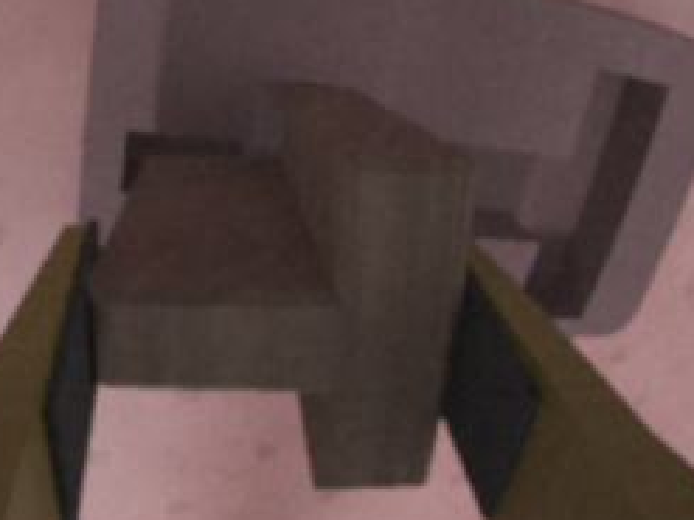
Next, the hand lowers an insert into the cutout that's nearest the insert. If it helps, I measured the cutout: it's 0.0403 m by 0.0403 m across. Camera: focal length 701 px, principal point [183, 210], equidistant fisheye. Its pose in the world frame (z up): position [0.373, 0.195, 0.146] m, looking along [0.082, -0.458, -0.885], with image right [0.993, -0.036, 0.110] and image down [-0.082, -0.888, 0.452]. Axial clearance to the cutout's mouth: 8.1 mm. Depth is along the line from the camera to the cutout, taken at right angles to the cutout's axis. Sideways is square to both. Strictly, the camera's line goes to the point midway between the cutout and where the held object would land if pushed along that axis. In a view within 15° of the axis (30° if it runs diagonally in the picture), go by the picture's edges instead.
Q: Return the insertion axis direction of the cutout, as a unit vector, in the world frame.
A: [0.00, 0.00, -1.00]
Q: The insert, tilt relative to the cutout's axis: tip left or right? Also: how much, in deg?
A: 4° right
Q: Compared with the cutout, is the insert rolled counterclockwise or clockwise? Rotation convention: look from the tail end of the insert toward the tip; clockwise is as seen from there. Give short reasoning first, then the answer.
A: Across its tip, its midline runs from [155, 183] to [341, 186]
Matched to the cutout, that would run from [155, 171] to [340, 197]
So it's rolled about 7° counterclockwise
So: Counterclockwise
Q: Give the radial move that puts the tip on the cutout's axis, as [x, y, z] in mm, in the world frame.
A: [-3.7, -0.3, 0.0]
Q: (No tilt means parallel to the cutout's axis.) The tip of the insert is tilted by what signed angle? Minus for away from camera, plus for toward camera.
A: -14°
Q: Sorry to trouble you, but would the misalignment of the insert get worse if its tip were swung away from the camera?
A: Yes
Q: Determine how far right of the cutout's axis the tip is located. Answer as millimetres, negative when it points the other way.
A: 3.6
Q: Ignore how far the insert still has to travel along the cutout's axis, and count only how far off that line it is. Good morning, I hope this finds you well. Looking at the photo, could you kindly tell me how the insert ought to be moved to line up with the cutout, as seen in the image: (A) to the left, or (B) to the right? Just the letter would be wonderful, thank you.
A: A
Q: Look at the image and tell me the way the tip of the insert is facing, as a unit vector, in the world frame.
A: [0.15, -0.20, -0.97]
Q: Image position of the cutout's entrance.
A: [222, 170]
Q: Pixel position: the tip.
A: [248, 184]
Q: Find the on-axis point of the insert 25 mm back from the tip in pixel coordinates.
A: [255, 223]
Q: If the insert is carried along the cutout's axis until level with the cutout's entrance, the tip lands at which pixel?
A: [241, 167]
